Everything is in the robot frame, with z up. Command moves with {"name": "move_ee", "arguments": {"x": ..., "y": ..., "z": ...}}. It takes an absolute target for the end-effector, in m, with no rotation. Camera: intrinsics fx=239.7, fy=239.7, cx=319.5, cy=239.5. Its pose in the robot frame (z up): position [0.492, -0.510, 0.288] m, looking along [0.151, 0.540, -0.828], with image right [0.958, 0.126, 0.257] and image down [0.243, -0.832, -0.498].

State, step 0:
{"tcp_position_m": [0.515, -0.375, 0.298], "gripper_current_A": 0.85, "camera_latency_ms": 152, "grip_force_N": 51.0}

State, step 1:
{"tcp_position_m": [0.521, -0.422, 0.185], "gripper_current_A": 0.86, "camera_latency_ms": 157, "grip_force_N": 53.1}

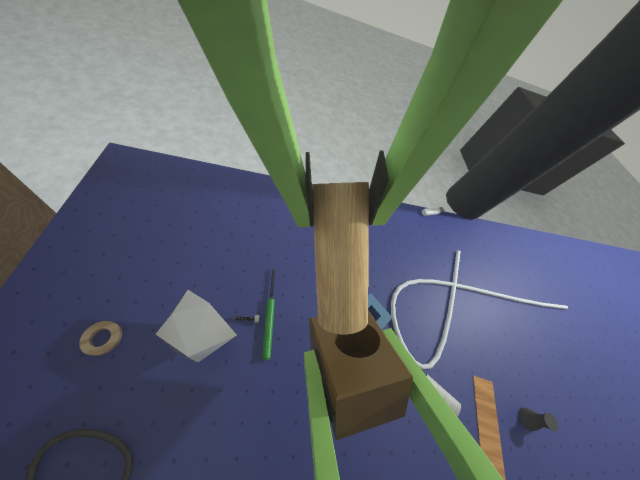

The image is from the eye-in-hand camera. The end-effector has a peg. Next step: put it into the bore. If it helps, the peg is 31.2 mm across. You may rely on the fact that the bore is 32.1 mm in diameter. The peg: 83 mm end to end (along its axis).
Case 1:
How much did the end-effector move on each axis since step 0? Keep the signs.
[0.006, -0.047, -0.113]
